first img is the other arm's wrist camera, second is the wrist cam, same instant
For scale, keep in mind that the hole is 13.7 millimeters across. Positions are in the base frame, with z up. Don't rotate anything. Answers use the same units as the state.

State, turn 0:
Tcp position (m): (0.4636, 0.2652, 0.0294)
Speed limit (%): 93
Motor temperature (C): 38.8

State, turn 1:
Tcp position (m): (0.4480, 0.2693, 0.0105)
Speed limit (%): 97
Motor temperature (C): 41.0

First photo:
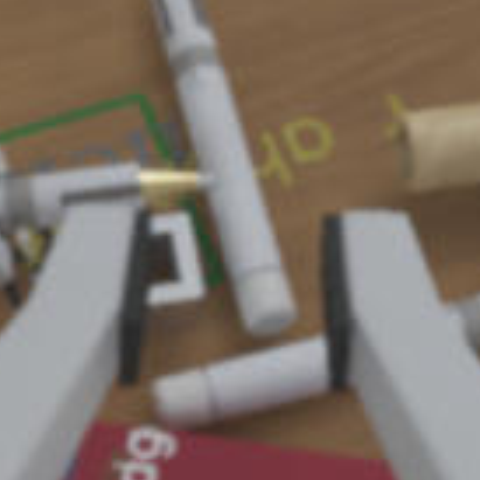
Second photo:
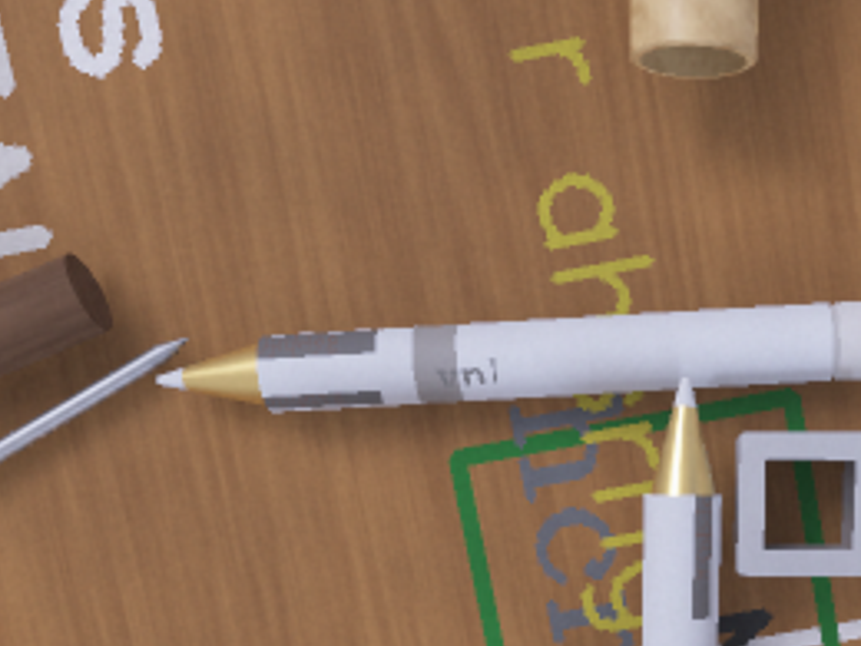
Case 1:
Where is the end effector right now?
(0.4480, 0.2693, 0.0105)
